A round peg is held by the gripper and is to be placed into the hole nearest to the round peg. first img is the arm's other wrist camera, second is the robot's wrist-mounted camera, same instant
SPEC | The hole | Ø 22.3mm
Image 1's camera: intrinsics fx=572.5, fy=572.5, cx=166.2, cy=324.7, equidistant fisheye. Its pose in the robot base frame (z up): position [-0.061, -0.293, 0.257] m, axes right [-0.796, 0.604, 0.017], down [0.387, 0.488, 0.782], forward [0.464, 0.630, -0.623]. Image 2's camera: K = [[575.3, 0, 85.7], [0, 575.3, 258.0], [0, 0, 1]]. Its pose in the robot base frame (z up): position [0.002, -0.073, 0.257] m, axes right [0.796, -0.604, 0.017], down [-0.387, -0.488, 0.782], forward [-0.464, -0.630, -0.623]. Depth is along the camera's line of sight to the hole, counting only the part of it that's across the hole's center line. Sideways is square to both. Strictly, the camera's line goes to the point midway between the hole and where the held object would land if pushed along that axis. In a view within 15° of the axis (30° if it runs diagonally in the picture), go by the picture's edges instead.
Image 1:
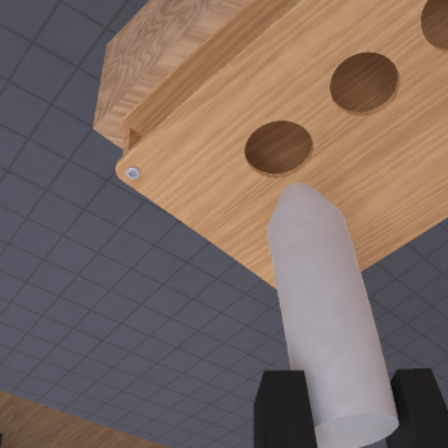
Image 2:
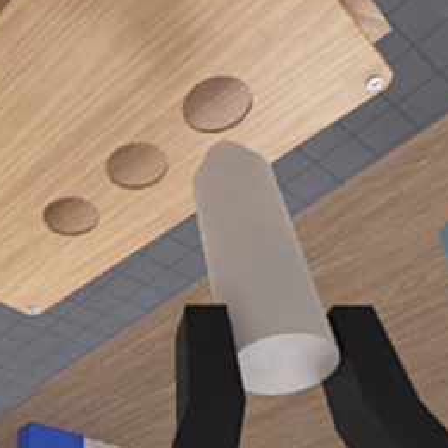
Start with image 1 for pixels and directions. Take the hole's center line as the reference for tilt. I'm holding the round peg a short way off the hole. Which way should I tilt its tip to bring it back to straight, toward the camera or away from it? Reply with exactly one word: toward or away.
away
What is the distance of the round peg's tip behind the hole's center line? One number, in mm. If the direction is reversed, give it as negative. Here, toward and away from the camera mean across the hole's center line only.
0.7
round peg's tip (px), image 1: (297, 194)
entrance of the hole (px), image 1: (279, 150)
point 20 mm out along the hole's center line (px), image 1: (290, 188)
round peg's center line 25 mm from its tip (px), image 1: (314, 261)
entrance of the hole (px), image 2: (217, 106)
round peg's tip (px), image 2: (223, 153)
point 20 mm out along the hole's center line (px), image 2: (227, 147)
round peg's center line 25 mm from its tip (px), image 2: (239, 210)
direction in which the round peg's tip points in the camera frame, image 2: [0.00, -0.72, 0.70]
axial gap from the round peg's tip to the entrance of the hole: 22.8 mm
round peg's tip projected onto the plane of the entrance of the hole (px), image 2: (211, 105)
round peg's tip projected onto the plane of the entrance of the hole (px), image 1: (284, 150)
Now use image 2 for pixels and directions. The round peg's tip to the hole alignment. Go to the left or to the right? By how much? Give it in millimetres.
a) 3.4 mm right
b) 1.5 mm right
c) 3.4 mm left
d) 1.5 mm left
b
